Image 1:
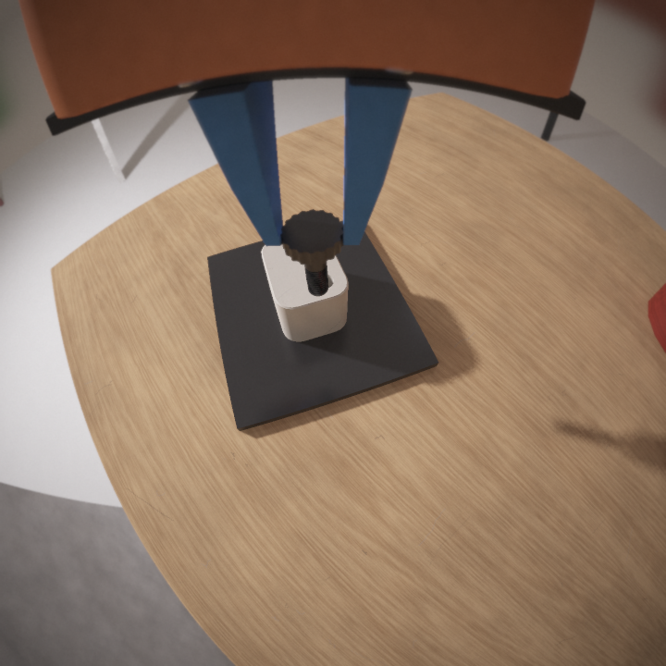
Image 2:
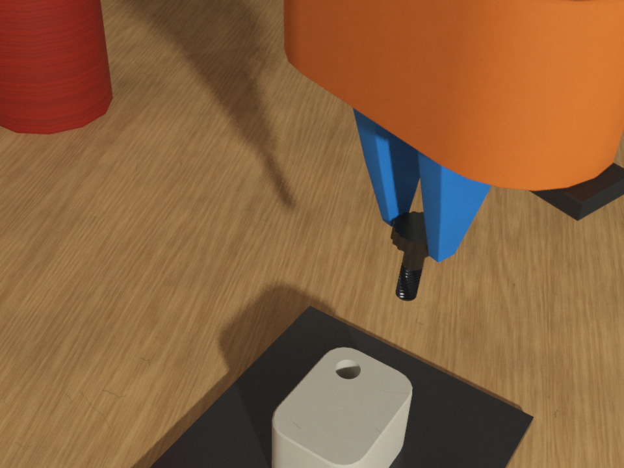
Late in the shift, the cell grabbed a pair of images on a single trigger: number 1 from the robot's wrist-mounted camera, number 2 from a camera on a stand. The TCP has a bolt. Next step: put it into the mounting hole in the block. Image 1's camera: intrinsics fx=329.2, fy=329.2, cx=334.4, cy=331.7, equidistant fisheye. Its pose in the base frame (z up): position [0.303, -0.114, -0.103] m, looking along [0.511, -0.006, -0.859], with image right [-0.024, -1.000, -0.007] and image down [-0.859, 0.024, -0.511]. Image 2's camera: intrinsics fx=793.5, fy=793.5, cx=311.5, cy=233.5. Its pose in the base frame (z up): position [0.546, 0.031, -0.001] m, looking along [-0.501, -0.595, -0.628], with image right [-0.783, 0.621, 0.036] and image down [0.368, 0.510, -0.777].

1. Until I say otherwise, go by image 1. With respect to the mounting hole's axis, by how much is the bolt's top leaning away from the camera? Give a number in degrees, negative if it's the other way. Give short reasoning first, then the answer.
If it were straight, the bolt would be seen about 39° from end-on
It's seen about 35° from end-on
Its top leans 39 - 35 = 4° towards the camera, so its tip points away from the camera
Answer: -4

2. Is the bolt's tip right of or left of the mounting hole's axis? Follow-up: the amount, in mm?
left, 2.5 mm

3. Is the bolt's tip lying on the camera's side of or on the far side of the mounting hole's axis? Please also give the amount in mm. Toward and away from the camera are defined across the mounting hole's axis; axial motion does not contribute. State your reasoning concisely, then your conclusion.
Image 1: tip at (318, 288), mounting hole at (323, 281)
Image 2: tip at (405, 294), mounting hole at (347, 369)
Let g be the gap along the axis, d the offset away from image 1's camera, and s the offset to the right in image 1
s ≈ -2.5 mm
In image 1 it looks -2.5 mm out along the axis: 0.64 g + 0.77 d + 0.01 s = -2.5
In image 2 it looks 29.2 mm out along the axis: 0.66 g - 0.55 d + 0.51 s = 29.2
Solving: g = 25.7 mm, d = -24.6 mm
Answer: camera's side, 24.6 mm

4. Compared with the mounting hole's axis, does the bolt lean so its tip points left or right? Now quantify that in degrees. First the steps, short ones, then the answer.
Tip at (318, 288)
30 mm back along its center line: (312, 232)
If it were straight, that would be at (313, 228)
The difference has a component of 2.0 px left
At about 3.28 px/mm, that's 2.0 / 3.28 = 0.6 mm
Its top leans asin(0.6 / 30) = 1° that way, so its tip points right
Answer: right, 1°
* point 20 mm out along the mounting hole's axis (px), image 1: (322, 252)
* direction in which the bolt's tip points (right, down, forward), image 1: [0.02, 0.46, 0.89]
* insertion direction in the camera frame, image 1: [0.01, 0.51, 0.86]
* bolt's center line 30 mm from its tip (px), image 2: (420, 229)
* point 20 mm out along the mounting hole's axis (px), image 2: (351, 331)
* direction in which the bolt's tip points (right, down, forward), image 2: [-0.09, 0.79, 0.61]
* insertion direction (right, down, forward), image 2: [-0.04, 0.78, 0.63]
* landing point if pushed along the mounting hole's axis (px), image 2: (398, 342)
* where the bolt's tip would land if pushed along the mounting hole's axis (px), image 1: (321, 324)

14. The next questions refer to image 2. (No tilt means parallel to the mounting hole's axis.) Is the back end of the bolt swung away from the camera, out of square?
Yes

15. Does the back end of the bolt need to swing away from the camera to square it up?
No
